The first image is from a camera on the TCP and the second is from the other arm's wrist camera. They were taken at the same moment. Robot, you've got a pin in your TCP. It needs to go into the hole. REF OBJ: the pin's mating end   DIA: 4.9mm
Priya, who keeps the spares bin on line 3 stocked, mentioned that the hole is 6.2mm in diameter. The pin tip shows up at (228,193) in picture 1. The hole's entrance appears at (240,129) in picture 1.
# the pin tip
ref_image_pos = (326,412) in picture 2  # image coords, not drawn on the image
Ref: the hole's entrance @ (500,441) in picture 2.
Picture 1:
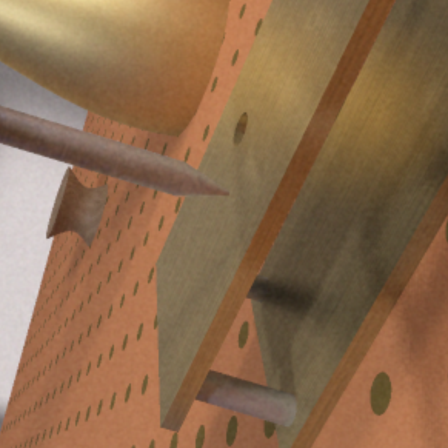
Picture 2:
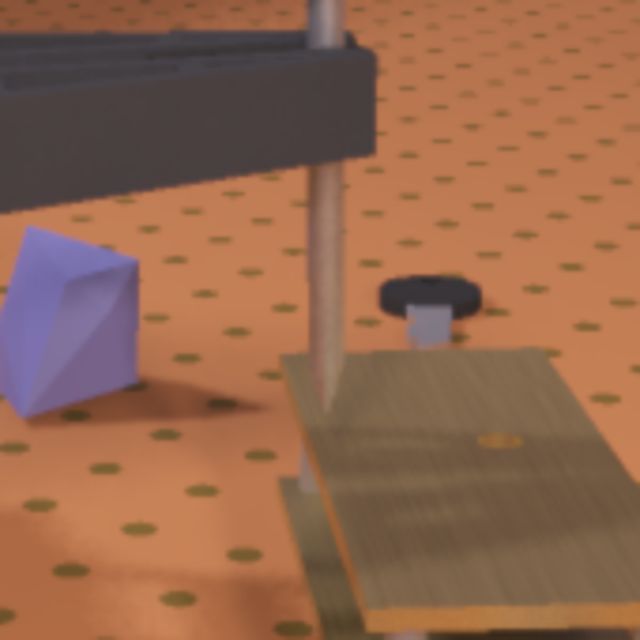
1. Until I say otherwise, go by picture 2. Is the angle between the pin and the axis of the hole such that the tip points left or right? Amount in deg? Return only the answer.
right, 2°
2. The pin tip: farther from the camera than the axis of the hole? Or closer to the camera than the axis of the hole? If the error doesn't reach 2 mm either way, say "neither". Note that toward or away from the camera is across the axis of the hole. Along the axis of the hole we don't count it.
closer
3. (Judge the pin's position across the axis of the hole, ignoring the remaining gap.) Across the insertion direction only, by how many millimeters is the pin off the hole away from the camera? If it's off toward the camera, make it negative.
-5 mm
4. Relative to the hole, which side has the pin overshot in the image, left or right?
Left
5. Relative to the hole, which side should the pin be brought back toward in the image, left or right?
Right
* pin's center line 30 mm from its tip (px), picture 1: (24,131)
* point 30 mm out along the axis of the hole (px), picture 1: (73,75)
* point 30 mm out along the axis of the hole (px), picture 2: (512,232)
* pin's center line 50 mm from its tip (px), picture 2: (325,51)
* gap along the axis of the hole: 5 mm
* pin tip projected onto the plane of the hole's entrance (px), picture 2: (325,448)
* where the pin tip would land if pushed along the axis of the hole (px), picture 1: (263,204)
